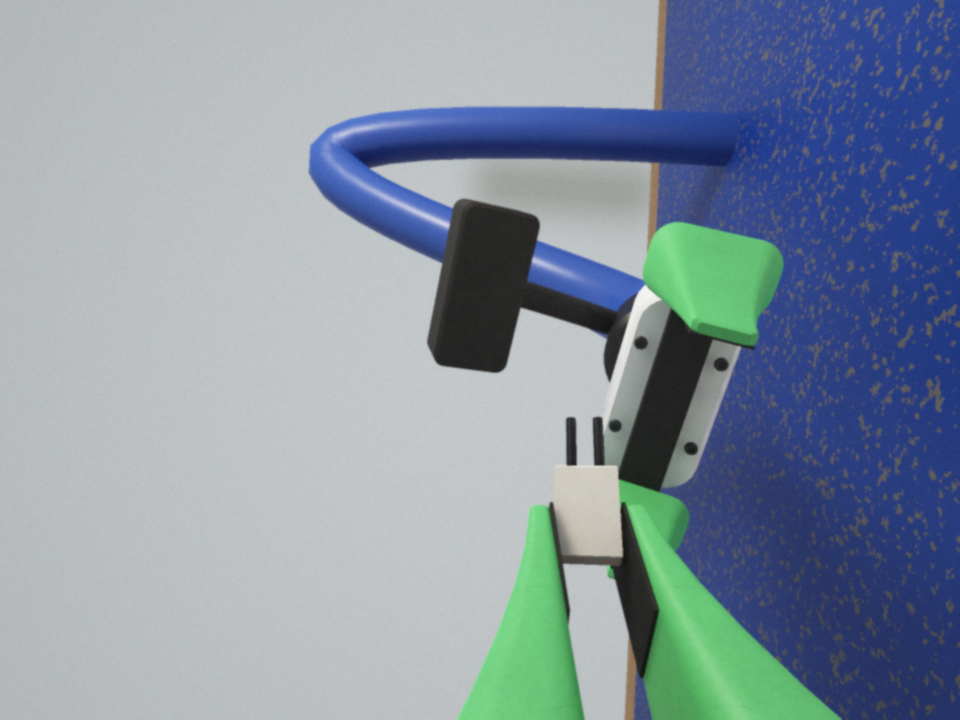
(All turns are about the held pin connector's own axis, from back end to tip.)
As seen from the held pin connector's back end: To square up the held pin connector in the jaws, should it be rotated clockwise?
yes

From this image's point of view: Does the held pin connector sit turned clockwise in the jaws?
no
